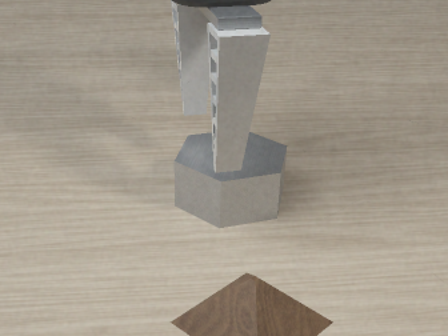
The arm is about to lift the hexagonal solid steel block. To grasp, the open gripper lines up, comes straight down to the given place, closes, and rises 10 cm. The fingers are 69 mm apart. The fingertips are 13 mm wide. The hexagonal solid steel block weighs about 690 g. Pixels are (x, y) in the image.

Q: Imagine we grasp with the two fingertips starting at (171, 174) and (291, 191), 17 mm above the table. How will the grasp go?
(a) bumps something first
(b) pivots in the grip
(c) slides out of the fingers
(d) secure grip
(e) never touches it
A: d
